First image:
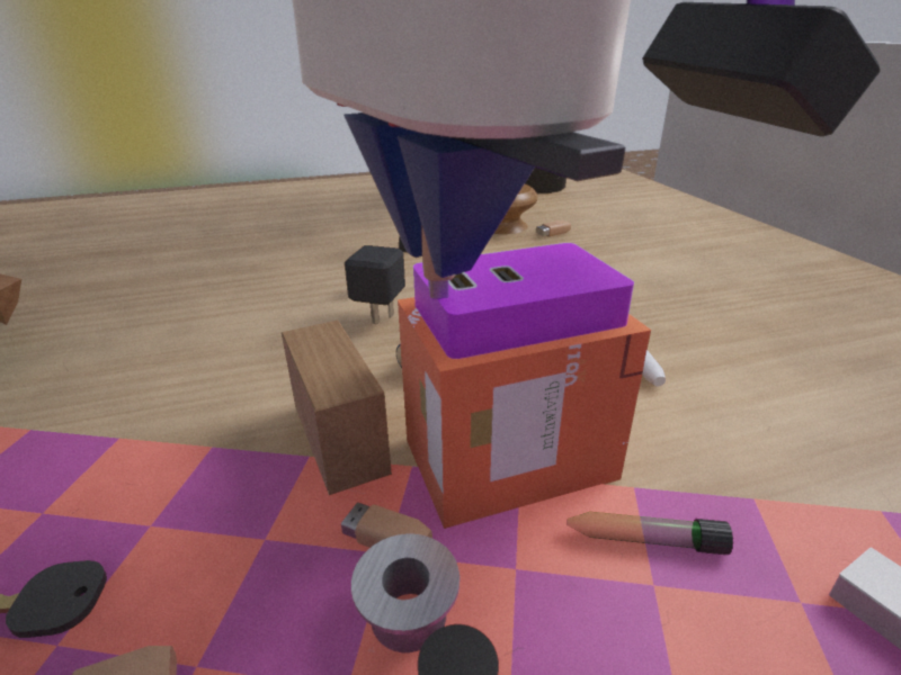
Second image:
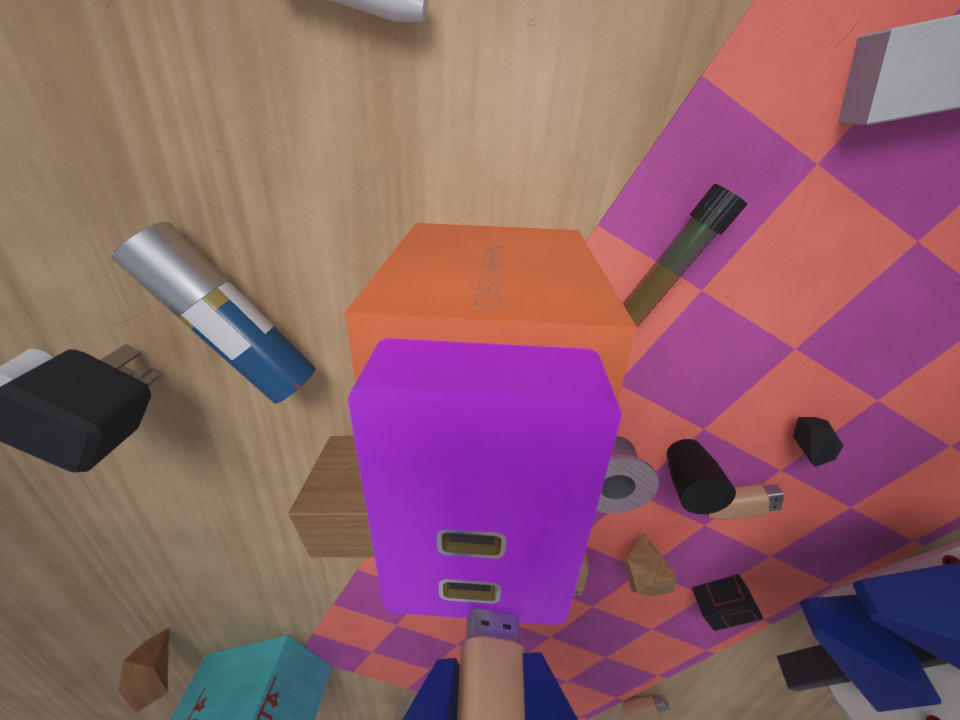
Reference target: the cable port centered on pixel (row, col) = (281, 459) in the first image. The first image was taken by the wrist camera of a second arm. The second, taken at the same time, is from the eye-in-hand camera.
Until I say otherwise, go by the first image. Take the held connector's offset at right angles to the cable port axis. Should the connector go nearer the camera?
No
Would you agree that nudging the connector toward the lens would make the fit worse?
Yes
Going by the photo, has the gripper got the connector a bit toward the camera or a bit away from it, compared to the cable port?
A bit toward the camera, 8.6 mm.
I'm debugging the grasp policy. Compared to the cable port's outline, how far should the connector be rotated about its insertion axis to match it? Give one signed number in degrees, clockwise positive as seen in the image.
-13°
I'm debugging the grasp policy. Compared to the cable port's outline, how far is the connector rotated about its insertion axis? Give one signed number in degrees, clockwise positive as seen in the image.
13°
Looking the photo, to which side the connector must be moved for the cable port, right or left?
Right
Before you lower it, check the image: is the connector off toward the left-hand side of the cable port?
Yes
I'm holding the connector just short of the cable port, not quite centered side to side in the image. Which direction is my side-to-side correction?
Rightward.
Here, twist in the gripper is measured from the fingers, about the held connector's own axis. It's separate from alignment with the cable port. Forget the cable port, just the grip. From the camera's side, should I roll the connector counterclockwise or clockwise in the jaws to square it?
counterclockwise
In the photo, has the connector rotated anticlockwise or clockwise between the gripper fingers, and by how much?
It has rotated 26° clockwise between the fingers.
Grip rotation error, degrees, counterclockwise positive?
-26°
